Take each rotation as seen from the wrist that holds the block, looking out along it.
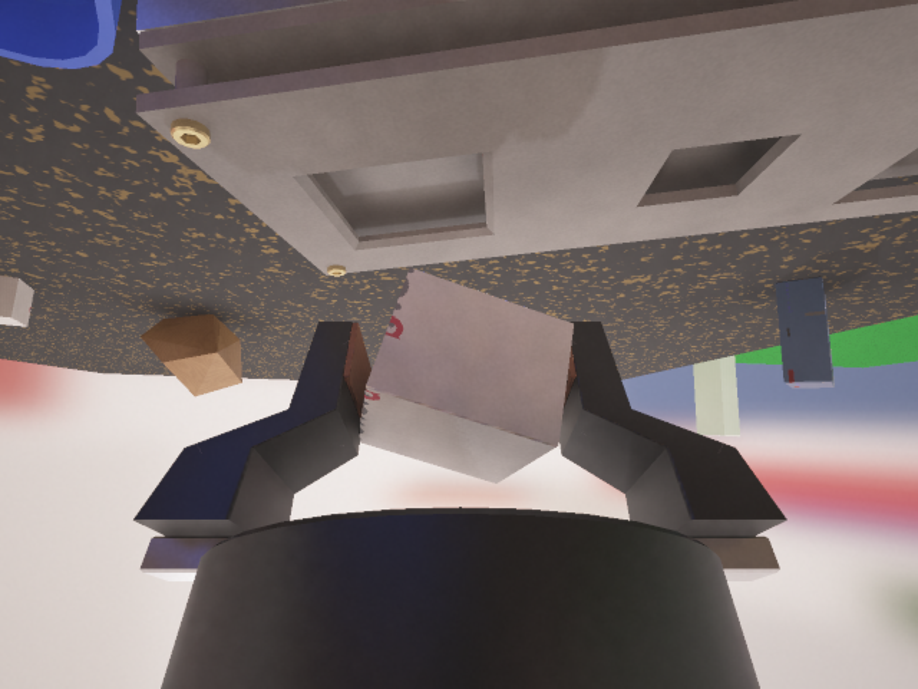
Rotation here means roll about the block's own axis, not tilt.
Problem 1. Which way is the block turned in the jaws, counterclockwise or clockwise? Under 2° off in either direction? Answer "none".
Clockwise
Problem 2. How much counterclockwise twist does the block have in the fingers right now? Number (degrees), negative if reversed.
-13.8
